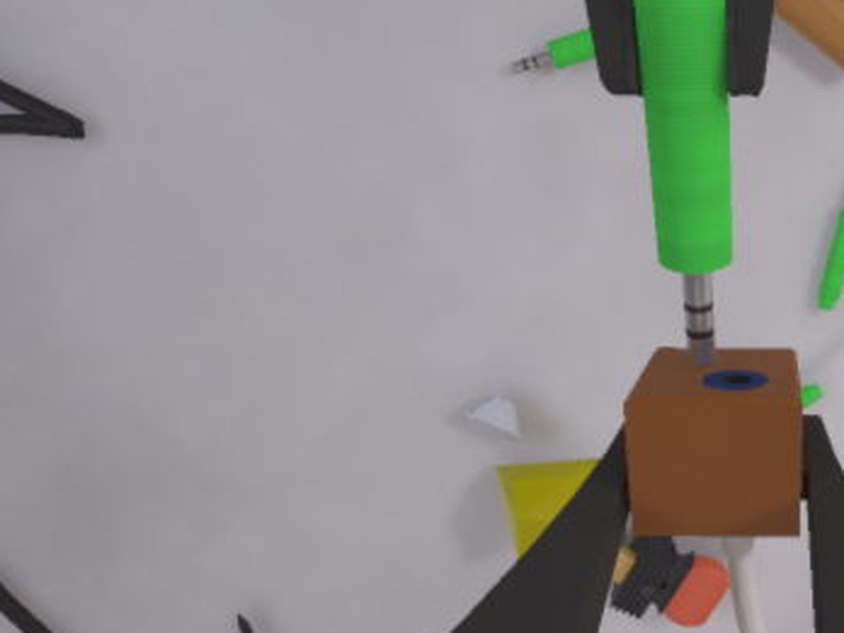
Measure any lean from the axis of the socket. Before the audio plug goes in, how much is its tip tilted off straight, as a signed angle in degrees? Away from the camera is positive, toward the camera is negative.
+16°

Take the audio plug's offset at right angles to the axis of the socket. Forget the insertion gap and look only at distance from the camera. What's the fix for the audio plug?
Move it toward the camera.

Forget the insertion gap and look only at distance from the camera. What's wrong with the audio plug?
Too far from the camera.

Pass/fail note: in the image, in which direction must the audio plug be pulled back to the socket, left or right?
Right

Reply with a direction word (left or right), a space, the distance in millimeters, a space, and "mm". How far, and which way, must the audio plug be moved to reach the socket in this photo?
right 4 mm

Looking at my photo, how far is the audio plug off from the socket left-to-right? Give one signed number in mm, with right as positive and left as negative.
-4 mm
